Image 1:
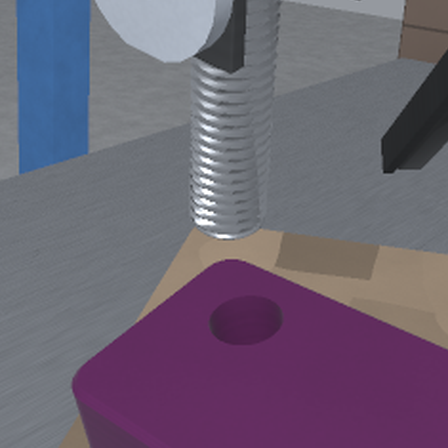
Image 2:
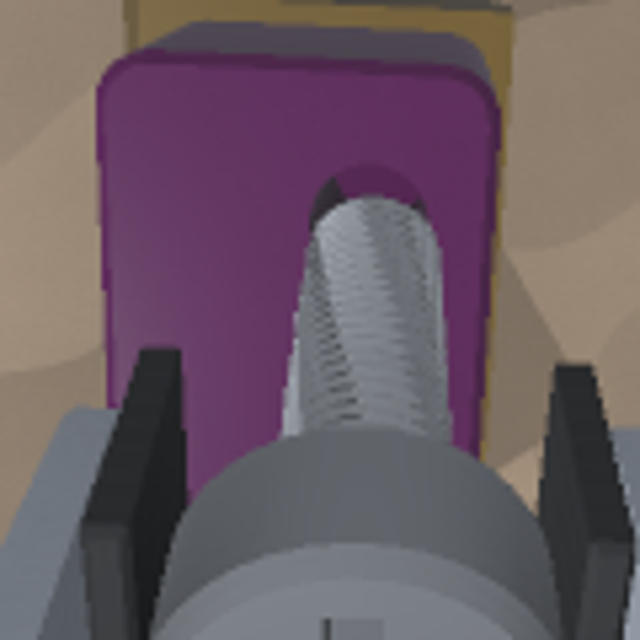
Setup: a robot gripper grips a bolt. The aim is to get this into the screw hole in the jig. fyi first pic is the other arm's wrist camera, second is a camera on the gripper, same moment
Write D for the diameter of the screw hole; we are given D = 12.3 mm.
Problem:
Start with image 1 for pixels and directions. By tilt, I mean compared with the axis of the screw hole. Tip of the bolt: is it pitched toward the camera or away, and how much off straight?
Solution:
Away, 6.5°
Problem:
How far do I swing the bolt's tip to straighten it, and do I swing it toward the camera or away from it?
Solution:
6.5°, toward the camera
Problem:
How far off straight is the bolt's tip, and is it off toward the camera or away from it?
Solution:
6.5°, away from the camera
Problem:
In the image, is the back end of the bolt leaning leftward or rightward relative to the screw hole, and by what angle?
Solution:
Rightward, 8.8°
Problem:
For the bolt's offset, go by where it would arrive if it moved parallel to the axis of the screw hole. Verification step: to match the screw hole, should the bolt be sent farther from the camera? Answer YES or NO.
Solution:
NO
